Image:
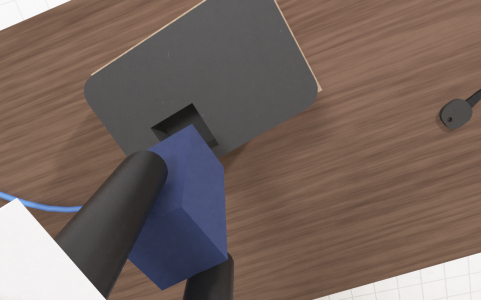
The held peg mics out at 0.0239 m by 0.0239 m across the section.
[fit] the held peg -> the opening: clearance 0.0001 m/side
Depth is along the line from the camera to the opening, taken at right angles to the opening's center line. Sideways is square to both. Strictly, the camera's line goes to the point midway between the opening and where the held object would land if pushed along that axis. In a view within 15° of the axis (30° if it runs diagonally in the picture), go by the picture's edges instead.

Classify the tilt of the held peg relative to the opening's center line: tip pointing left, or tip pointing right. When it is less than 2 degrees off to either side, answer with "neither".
Left
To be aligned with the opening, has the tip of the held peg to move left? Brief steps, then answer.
Tip at [184, 159], opening at [184, 136]
Gap along the axis ≈ 27.6 mm
Pushed straight in, it lands at [192, 139]
Its miss has a component of 8.5 px right
Scale that way ≈ 2.06 px/mm
Offset = 8.5 / 2.06 = 4.1 mm
Answer: Yes
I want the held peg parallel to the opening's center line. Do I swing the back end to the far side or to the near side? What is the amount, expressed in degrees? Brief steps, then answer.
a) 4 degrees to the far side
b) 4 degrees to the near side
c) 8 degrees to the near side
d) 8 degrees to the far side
Tip at [184, 159]
50 mm back along its center line: [171, 246]
If it were straight, that would be at [157, 221]
The difference has a component of 19.9 px to the far side
At about 2.99 px/mm, that's 19.9 / 2.99 = 6.7 mm
Its back end leans asin(6.7 / 50) = 8° that way, so its tip points to the near side
Answer: c
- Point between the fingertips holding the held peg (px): [179, 220]
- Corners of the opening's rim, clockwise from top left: [150, 127], [192, 102], [219, 144], [178, 167]
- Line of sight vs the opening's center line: 19 degrees
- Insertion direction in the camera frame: [0.02, -0.33, 0.95]
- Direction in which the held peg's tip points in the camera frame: [-0.05, -0.49, 0.87]
